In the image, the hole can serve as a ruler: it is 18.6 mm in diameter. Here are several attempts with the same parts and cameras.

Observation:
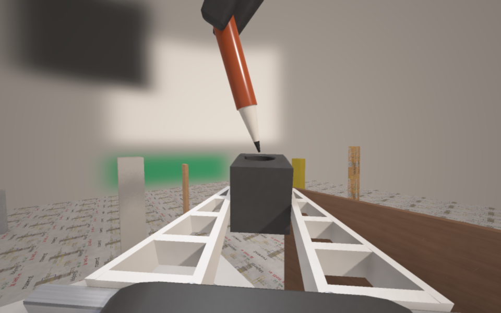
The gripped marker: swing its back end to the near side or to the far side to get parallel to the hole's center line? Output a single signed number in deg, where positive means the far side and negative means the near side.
-1.8

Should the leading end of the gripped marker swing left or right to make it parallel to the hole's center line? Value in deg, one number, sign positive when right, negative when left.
-16.7

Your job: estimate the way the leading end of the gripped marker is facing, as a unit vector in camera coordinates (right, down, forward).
[0.27, 0.95, 0.13]

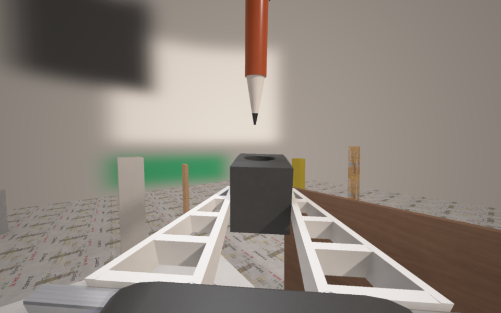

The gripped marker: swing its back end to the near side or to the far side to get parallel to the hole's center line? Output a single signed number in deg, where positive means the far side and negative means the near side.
1.5

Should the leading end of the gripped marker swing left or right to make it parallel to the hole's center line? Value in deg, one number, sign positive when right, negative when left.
-0.1

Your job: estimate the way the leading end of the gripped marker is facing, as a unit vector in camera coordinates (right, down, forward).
[-0.01, 0.98, 0.21]
